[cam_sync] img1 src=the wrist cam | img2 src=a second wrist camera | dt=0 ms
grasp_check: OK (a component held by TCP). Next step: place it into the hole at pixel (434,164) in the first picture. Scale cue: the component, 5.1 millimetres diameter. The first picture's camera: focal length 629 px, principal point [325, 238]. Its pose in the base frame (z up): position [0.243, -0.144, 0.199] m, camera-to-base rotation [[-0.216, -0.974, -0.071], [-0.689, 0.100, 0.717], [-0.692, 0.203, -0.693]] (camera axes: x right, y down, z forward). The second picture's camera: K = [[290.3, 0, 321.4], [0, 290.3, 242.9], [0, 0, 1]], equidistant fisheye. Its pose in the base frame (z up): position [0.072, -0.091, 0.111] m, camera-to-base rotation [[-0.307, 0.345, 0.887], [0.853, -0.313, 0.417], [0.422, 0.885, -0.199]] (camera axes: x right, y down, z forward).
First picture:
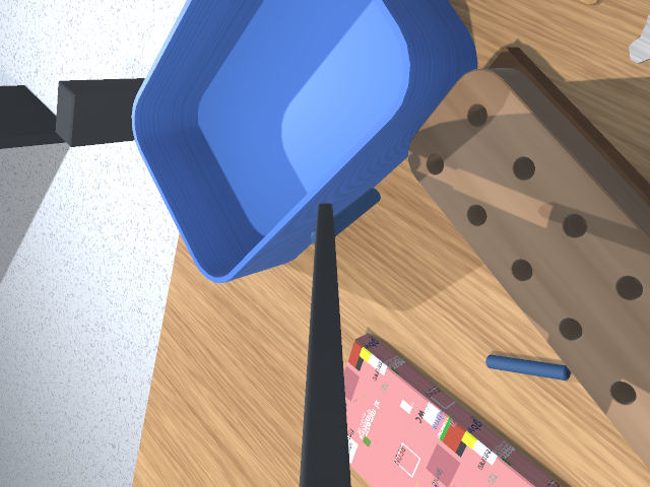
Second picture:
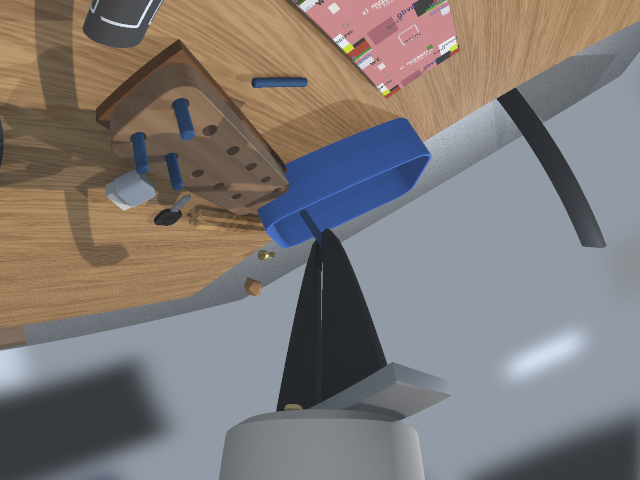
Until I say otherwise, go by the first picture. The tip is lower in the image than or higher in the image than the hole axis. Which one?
lower
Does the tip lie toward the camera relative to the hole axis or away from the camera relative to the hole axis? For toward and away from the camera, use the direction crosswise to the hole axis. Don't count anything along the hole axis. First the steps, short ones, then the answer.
The first picture: tip at [374, 194], hole at [434, 164]
The second picture: tip at [302, 211], hole at [277, 190]
Let g be the gap along the axis, d the offset away from the first picture's camera, and s the offset downward in the first picture
s ≈ 5.1 mm
In the first picture it looks 20.0 mm out along the axis: 0.57 g + 0.82 d - 0.02 s = 20.0
In the second picture it looks 20.1 mm out along the axis: 0.91 g + 0.15 d - 0.39 s = 20.1
Solving: g = 22.9 mm, d = 8.6 mm
So: away
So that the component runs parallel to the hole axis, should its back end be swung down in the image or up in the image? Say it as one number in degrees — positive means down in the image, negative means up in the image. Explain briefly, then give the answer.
Tip at [374, 194]
20 mm back along its center line: [338, 223]
If it were straight, that would be at [331, 204]
The difference has a component of 19.5 px down in the image
At about 3.4 px/mm, that's 19.5 / 3.4 = 5.7 mm
Its back end leans asin(5.7 / 20) = 17° that way, so its tip points up in the image
So: -17
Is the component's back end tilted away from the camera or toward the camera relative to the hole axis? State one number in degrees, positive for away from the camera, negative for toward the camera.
-1
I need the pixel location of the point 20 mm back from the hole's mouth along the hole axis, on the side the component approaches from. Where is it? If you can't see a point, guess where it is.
[397, 172]
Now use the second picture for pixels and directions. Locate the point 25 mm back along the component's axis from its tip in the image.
[320, 239]
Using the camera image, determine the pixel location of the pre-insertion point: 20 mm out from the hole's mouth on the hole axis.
[288, 214]
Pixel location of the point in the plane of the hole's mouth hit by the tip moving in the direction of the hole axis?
[289, 183]
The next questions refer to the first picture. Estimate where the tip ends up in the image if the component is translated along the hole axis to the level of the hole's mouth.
[417, 183]
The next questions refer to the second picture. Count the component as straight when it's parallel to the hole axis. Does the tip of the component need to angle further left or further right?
Further right
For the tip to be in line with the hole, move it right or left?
left
